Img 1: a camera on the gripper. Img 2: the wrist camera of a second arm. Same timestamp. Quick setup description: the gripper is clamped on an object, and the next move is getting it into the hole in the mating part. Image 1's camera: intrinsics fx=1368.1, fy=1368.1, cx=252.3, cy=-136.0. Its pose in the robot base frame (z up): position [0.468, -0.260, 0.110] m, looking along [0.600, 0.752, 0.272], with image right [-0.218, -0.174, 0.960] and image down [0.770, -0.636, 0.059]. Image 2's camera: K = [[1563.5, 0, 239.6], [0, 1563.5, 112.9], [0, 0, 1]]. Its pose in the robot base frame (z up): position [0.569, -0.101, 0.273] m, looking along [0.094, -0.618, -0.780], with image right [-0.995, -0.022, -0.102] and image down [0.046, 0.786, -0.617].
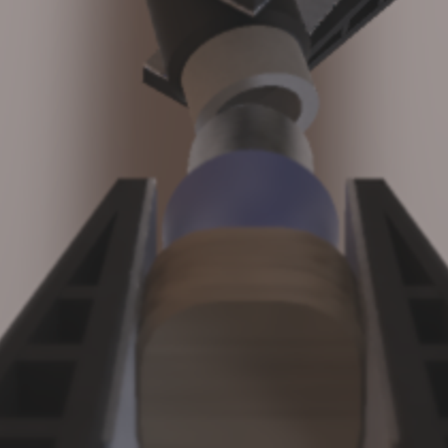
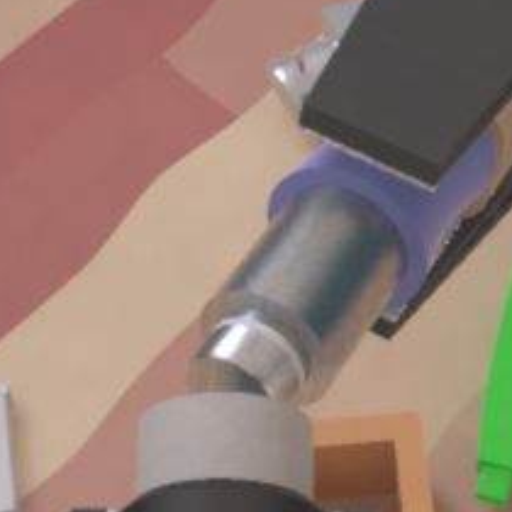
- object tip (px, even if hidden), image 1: (250, 141)
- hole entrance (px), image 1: (257, 116)
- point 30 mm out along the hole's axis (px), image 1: (335, 353)
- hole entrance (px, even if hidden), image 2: (225, 427)
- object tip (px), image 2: (230, 396)
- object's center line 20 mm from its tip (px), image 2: (333, 256)
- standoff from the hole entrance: 3.5 mm
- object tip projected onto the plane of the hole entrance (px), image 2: (229, 435)
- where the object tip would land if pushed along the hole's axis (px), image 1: (243, 116)
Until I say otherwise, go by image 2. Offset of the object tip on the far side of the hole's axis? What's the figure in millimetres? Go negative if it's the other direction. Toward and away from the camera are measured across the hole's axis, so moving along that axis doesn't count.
1.8
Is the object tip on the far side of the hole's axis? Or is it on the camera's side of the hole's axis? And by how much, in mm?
1.8 mm to the far side
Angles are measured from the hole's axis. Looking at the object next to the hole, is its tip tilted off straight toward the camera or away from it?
Its tip is tilted off toward the camera.
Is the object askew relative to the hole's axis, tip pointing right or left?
left
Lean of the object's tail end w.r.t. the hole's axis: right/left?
right
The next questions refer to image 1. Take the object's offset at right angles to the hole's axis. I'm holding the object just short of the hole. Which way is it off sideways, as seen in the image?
Left.
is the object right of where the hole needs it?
no
